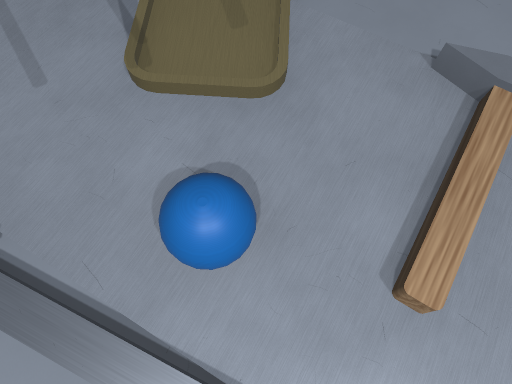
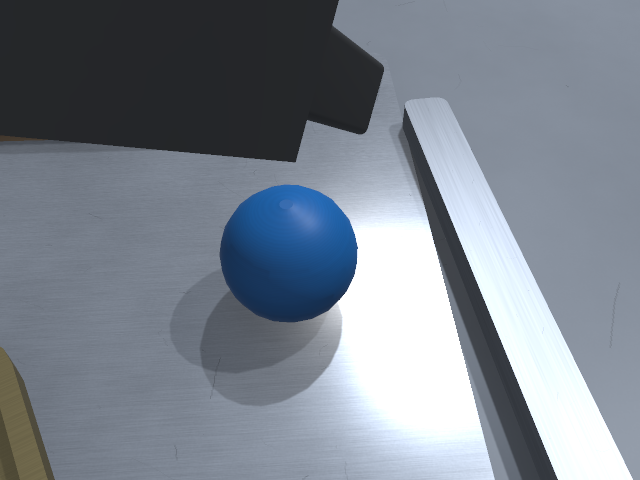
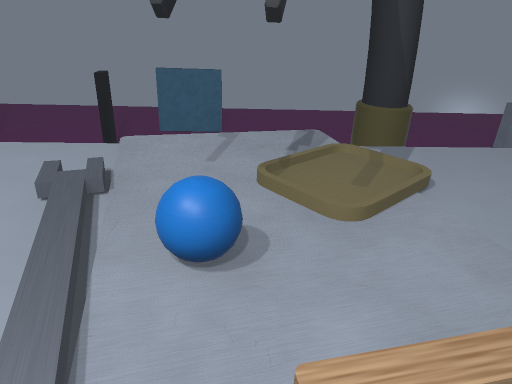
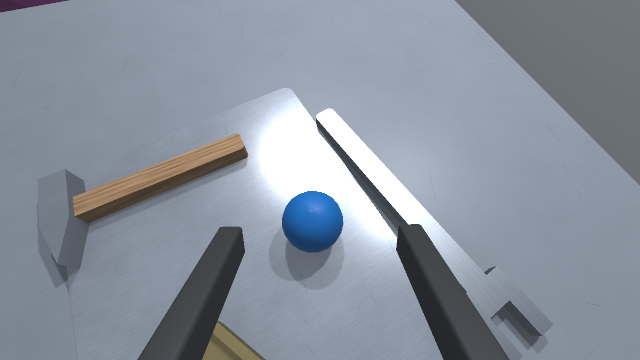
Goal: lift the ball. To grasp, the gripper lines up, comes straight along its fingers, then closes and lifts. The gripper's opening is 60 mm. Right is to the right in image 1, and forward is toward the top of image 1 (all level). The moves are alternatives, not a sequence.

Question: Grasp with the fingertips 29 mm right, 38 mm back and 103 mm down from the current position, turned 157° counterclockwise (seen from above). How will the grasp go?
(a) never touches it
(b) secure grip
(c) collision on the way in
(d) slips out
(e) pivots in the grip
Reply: b

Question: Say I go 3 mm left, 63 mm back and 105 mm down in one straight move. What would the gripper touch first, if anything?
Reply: The ball

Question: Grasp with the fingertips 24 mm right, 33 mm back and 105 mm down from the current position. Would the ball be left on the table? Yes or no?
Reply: No

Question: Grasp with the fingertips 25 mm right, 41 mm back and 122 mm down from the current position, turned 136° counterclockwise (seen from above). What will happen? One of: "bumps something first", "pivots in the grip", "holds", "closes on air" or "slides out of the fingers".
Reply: holds

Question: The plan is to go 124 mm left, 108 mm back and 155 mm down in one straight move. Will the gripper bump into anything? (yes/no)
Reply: yes

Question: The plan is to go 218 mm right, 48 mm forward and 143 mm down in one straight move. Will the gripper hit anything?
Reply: Yes.

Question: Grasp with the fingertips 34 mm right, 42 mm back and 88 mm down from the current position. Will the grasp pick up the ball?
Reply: No

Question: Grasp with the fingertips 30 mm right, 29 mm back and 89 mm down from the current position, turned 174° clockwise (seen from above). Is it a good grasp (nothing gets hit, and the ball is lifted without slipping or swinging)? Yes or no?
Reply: No

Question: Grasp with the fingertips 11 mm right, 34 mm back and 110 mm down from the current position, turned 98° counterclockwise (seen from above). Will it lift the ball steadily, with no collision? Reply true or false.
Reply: false
